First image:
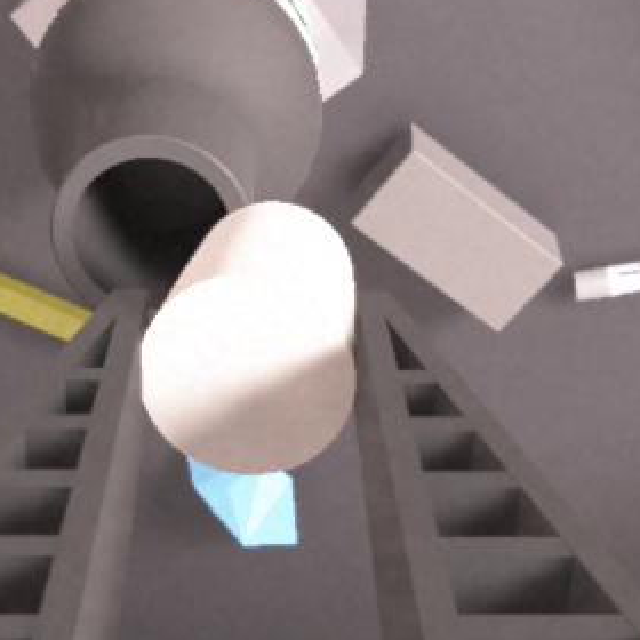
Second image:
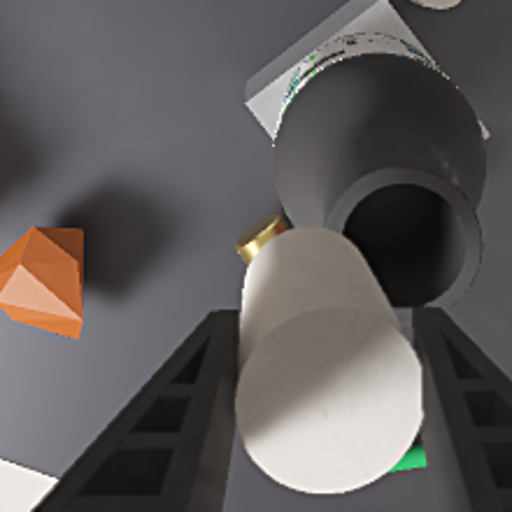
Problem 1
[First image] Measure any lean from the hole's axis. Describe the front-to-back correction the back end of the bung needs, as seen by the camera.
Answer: Leaning away from the camera
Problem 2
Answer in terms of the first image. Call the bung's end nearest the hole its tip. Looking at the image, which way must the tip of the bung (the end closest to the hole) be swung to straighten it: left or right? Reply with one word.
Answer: left
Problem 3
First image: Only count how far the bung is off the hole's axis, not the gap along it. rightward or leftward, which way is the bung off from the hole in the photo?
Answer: rightward
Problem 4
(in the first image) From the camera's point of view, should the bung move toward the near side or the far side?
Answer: Toward the far side.
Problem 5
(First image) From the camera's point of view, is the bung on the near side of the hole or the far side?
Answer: The near side.
